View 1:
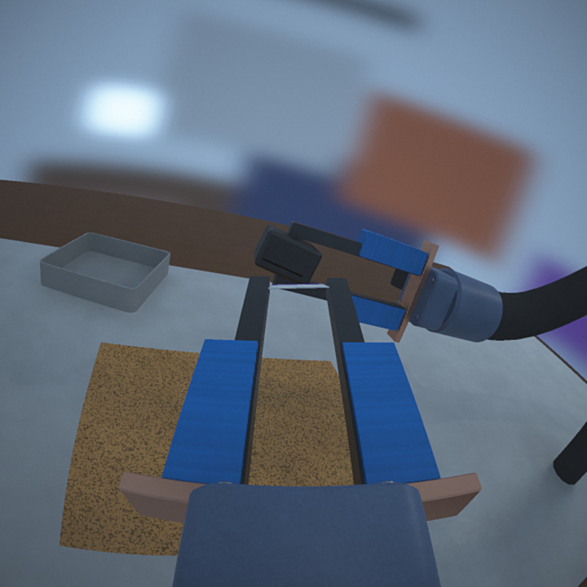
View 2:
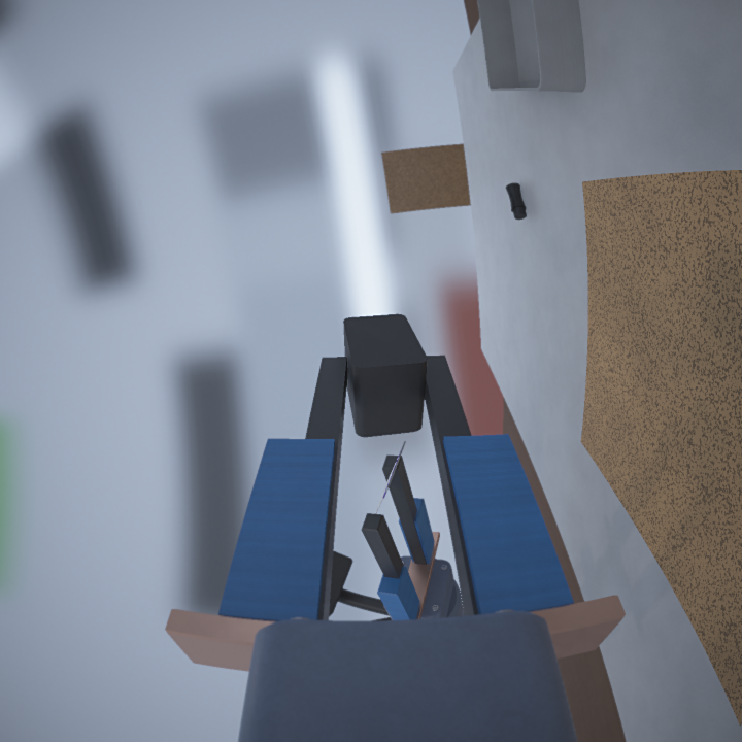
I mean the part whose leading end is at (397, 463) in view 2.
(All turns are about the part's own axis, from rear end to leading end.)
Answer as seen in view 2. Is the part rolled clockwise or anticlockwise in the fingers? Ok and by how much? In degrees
2.4° clockwise
